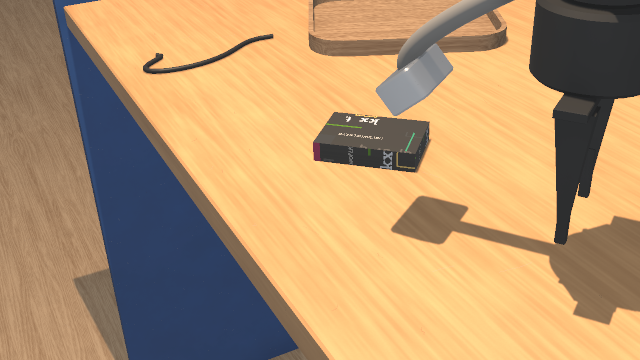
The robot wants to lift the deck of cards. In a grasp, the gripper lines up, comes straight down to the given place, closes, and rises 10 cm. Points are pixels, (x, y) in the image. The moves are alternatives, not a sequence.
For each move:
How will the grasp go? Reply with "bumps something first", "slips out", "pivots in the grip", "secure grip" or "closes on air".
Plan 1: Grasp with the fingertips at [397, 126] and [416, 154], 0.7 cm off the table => bumps something first
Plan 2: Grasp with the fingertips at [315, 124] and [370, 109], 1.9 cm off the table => closes on air
